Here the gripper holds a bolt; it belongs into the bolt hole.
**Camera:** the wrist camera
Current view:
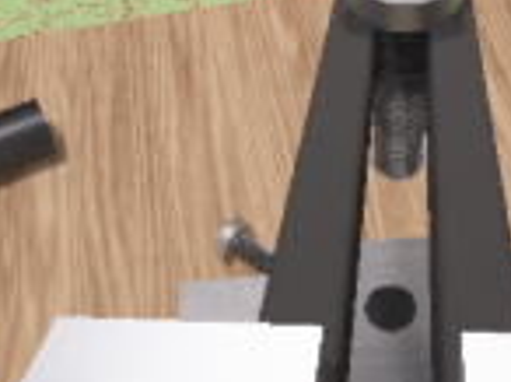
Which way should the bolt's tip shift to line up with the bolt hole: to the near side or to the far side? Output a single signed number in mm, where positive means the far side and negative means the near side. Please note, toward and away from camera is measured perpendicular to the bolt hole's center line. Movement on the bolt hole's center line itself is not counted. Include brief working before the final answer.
Leading end at [397, 161], bolt hole at [390, 307]
Gap along the axis ≈ 21.0 mm
Pushed straight in, it lands at [394, 242]
Its miss has a component of 66.0 px to the far side
Scale that way ≈ 5.44 px/mm
Offset = 66.0 / 5.44 = 12.1 mm
Answer: -12.1

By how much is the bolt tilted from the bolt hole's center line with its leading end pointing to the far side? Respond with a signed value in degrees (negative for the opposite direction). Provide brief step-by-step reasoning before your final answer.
Leading end at [397, 161]
30 mm back along its center line: [402, 18]
If it were straight, that would be at [402, 18]
The difference has a component of 0.8 px to the far side
At about 5.16 px/mm, that's 0.8 / 5.16 = 0.2 mm
Its top leans asin(0.2 / 30) = 0° that way
Answer: 0

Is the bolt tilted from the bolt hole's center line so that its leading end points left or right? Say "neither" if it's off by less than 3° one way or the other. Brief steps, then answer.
Leading end at [397, 161]
30 mm back along its center line: [402, 18]
If it were straight, that would be at [402, 18]
The difference has a component of 0.1 px right
At about 7.47 px/mm, that's 0.1 / 7.47 = 0.0 mm
Its top leans asin(0.0 / 30) = 0° that way
Answer: neither
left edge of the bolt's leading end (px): [372, 160]
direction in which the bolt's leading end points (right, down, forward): [-0.02, 0.76, 0.65]
